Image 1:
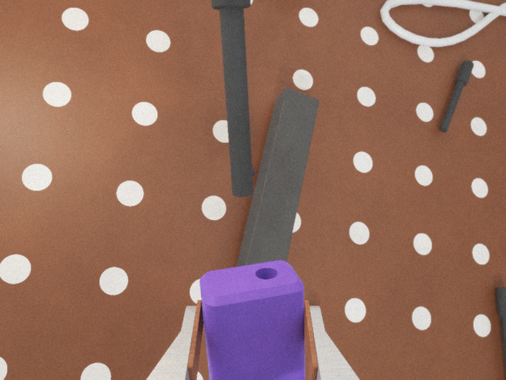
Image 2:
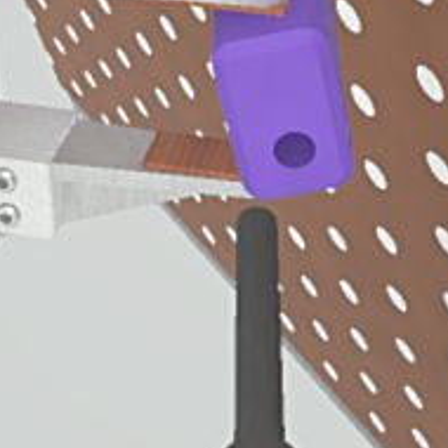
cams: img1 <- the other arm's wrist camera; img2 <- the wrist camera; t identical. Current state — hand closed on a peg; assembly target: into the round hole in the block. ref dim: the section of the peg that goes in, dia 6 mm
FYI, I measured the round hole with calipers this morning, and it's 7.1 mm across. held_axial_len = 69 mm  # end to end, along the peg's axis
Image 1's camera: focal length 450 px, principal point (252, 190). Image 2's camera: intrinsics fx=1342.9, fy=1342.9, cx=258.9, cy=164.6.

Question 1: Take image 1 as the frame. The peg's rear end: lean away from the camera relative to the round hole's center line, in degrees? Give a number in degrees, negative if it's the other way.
0
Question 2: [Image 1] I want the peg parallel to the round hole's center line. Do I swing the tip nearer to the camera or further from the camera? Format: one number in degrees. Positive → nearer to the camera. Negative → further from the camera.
0
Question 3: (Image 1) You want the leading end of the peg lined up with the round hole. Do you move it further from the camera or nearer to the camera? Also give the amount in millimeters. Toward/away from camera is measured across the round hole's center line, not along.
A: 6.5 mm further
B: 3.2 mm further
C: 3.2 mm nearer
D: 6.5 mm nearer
A
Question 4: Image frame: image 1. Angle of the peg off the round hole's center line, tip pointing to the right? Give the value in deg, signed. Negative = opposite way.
0
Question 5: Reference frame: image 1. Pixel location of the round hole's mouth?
(266, 273)
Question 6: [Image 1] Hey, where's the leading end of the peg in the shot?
(242, 193)
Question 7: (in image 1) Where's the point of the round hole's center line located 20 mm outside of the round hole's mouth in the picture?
(263, 214)
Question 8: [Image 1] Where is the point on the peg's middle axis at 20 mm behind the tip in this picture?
(238, 122)
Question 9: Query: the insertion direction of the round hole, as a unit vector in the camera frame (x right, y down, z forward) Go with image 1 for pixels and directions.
[0.05, 0.94, 0.33]
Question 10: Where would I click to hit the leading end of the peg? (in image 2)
(256, 223)
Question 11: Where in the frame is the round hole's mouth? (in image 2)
(294, 150)
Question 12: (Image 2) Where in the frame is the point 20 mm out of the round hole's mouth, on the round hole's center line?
(298, 218)
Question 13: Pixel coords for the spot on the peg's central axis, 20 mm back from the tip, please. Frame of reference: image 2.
(257, 309)
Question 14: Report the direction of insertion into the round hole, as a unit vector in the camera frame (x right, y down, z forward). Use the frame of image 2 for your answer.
[-0.01, -0.53, 0.85]
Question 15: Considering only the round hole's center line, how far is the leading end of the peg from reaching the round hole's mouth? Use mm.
29.5 mm
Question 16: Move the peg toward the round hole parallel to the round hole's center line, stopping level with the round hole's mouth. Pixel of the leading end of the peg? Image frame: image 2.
(255, 120)
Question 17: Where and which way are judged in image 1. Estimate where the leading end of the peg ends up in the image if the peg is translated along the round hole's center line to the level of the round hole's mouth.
(248, 285)
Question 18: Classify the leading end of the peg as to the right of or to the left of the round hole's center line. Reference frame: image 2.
Left
